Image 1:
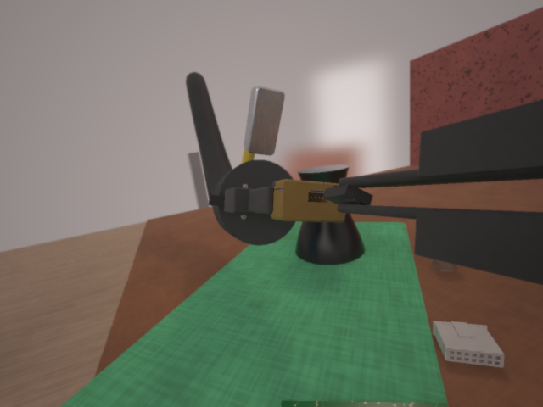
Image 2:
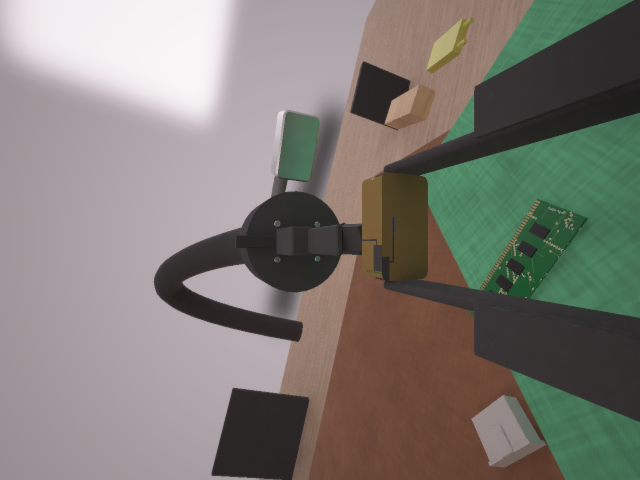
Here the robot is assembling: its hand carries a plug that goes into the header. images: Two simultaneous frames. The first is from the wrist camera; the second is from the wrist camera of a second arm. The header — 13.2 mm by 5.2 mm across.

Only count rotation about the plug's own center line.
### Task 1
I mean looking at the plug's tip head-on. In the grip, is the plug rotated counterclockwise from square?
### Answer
Yes
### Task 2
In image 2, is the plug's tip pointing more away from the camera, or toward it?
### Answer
Toward
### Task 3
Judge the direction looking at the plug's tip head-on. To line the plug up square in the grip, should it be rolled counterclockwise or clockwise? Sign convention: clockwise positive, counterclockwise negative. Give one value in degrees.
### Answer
+19.8
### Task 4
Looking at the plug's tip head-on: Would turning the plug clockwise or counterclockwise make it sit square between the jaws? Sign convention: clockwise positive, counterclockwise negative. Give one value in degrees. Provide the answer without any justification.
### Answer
+19.8
